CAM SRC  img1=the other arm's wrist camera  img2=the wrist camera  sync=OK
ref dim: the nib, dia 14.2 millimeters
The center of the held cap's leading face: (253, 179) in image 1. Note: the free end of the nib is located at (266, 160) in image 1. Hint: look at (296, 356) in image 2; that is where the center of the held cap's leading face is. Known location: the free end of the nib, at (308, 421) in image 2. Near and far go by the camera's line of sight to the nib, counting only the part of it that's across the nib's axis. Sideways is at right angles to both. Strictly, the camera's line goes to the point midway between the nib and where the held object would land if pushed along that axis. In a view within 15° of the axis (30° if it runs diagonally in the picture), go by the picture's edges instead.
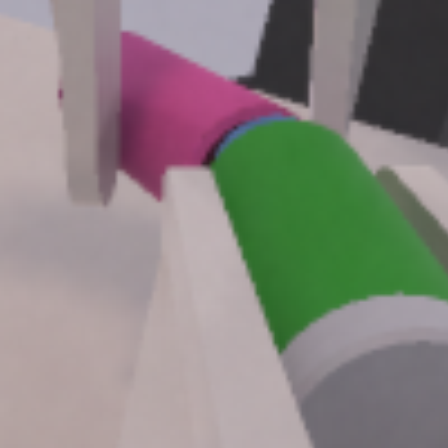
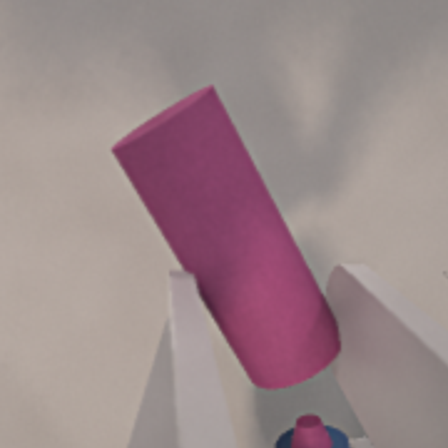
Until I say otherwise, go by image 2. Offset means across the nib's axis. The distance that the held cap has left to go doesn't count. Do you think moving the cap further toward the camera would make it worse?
No
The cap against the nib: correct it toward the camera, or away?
toward the camera
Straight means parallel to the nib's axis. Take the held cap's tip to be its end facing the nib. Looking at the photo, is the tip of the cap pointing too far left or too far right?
It's pointing too far right.
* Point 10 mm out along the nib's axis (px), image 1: (253, 134)
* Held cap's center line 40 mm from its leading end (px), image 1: (131, 100)
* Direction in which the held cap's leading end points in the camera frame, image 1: [0.33, 0.36, -0.87]
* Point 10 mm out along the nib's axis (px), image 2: (301, 370)
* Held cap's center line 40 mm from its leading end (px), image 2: (183, 157)
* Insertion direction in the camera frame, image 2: [0.21, 0.90, 0.38]
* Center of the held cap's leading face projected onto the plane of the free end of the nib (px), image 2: (302, 405)
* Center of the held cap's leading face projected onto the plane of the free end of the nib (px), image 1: (266, 208)
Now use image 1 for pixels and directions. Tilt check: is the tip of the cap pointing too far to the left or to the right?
right
